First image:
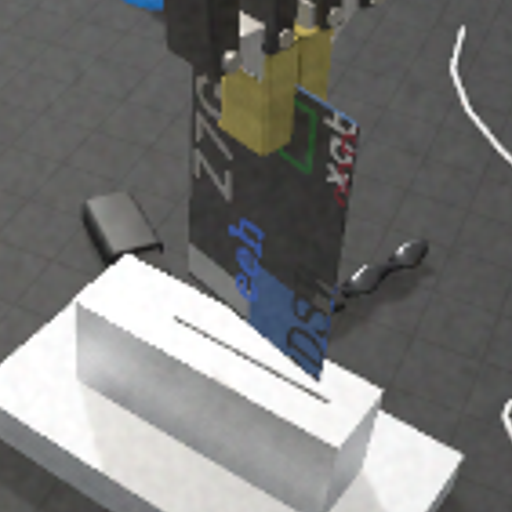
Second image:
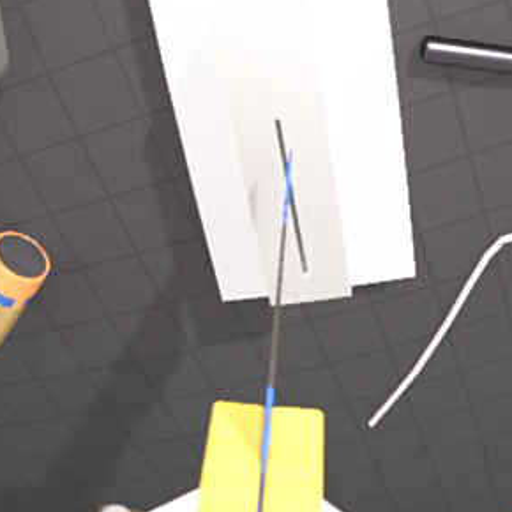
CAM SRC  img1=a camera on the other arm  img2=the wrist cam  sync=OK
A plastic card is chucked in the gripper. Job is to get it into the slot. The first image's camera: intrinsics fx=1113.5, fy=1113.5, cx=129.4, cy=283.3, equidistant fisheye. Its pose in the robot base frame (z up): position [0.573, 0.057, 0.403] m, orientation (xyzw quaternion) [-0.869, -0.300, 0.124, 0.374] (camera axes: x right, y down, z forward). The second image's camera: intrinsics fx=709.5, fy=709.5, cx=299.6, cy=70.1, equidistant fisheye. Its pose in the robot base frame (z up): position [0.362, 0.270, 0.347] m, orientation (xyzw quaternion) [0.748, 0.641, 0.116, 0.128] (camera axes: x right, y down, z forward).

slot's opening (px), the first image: (249, 358)
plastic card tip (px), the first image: (251, 326)
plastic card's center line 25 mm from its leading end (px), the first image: (257, 262)
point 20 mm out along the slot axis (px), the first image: (255, 310)
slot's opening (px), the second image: (292, 202)
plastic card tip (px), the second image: (283, 235)
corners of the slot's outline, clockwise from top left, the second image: (274, 122), (280, 121), (307, 272), (302, 273)
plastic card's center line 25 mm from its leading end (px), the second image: (278, 289)
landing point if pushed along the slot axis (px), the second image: (283, 205)
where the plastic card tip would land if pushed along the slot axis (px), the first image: (246, 365)
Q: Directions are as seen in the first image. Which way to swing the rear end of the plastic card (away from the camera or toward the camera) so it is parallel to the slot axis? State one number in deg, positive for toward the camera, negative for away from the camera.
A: -2
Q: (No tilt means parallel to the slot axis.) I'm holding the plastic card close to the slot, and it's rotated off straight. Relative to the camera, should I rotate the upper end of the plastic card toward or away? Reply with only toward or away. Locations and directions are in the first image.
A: away
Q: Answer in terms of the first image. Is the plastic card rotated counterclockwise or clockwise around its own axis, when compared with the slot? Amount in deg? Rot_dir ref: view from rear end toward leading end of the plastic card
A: 14° clockwise
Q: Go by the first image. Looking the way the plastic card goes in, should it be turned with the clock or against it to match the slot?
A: Against it
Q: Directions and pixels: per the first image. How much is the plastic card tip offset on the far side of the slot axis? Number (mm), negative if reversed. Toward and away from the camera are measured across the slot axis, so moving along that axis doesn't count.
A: -2.7
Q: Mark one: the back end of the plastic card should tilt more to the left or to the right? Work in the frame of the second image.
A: right
